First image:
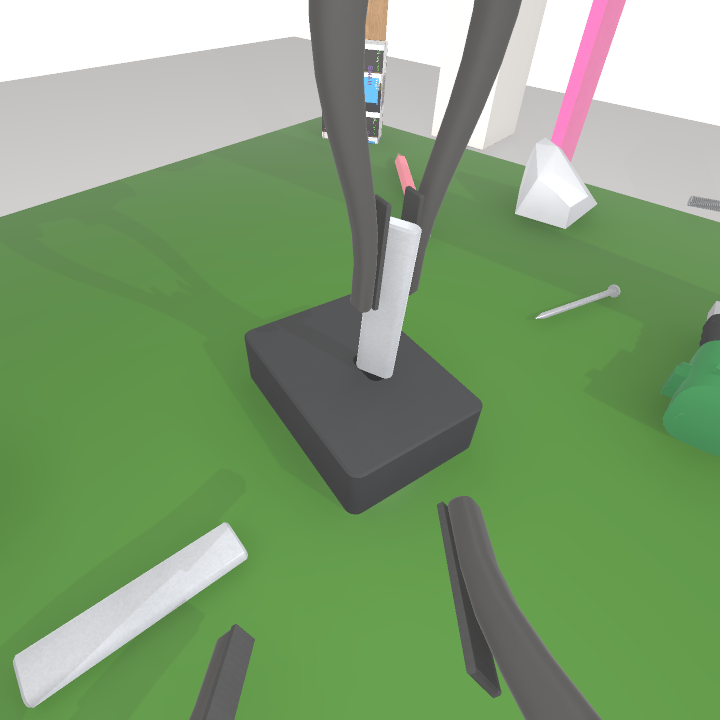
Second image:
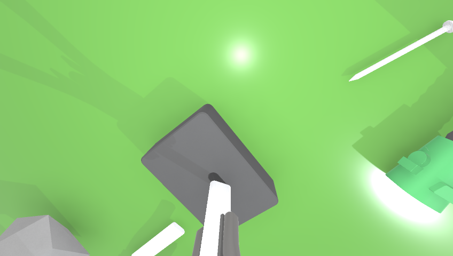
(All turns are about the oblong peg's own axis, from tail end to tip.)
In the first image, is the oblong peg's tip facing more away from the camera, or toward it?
away
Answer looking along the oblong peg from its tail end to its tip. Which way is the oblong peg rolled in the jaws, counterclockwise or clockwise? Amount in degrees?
counterclockwise, 31°
